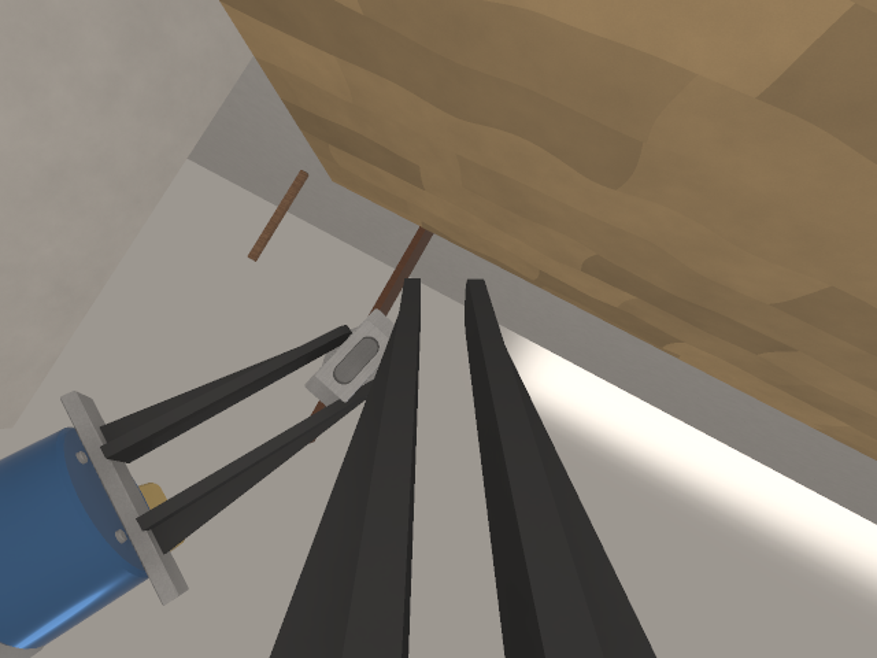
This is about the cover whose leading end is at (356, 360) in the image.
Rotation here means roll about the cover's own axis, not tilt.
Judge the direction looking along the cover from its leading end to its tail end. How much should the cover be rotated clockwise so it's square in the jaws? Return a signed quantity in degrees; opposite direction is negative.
16
